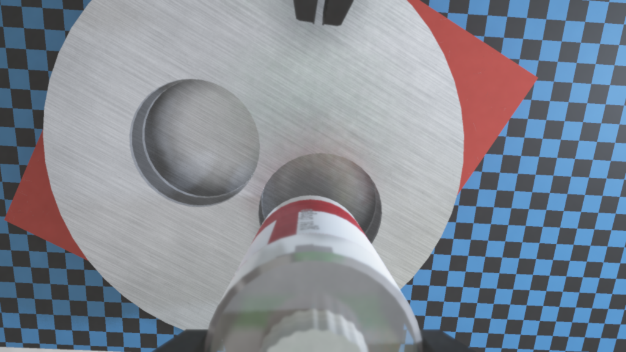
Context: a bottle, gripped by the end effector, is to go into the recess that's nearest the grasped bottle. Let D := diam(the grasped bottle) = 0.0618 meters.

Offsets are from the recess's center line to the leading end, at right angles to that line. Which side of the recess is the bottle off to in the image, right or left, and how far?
Left, 7 mm
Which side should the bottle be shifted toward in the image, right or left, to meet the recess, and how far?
Right, 7 mm
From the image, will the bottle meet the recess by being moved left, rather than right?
No
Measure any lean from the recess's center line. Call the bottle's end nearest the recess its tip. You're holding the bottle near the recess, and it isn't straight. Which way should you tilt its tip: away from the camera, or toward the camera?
toward
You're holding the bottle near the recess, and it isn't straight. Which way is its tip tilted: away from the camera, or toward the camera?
away
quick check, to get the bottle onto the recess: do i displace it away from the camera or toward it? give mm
toward the camera, 19 mm
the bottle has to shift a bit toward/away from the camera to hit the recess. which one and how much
toward, 19 mm
